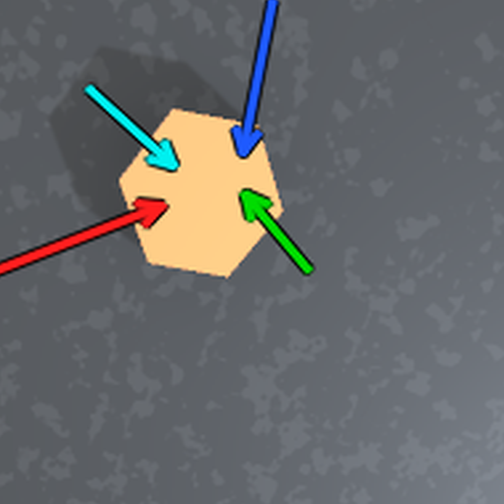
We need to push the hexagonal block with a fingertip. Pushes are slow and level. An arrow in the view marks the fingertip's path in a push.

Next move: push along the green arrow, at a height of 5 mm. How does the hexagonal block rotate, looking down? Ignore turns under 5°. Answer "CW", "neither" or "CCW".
CCW
